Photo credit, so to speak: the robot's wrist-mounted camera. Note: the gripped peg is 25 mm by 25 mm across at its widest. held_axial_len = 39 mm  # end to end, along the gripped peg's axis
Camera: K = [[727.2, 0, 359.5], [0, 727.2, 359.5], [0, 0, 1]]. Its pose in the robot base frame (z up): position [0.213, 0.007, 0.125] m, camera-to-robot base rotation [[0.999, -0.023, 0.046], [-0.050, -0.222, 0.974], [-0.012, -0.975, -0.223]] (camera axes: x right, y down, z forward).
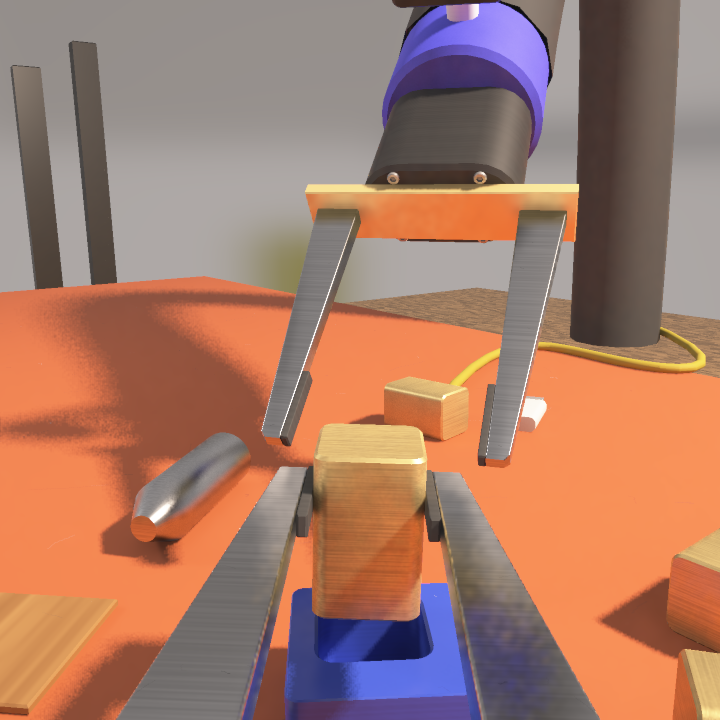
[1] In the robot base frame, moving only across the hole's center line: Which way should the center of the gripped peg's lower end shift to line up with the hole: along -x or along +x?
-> +x
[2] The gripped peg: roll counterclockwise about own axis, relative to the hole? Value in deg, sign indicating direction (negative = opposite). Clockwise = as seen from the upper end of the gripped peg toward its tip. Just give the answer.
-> -4
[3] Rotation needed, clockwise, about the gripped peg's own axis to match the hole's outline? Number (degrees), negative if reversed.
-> -4
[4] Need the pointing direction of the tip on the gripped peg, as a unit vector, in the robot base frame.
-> [-0.04, 0.00, -1.00]
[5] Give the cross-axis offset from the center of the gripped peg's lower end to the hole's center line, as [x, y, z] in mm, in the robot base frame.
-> [1.2, -0.1, 0.0]
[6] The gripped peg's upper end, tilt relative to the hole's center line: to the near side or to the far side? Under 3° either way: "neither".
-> neither
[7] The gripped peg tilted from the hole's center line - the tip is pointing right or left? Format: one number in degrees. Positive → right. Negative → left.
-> -2
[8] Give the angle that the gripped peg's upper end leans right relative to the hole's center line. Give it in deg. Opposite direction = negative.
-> 2
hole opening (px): (371, 625)
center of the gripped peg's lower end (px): (366, 592)
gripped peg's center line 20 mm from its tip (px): (368, 516)
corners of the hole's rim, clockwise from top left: (318, 598), (418, 594), (433, 656), (317, 661)
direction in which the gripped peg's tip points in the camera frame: [-0.03, 0.97, 0.22]
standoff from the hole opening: 8.8 mm
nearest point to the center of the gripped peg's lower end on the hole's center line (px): (371, 592)
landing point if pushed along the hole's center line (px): (366, 625)
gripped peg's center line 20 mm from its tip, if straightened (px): (365, 516)
